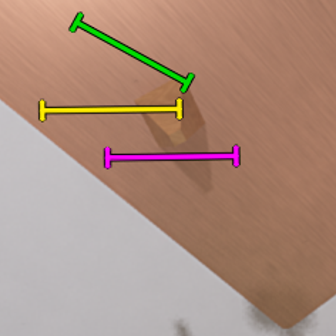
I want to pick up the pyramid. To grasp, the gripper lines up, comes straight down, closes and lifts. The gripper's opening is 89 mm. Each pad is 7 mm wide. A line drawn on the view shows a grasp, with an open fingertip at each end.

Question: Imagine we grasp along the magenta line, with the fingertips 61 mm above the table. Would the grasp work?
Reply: No.
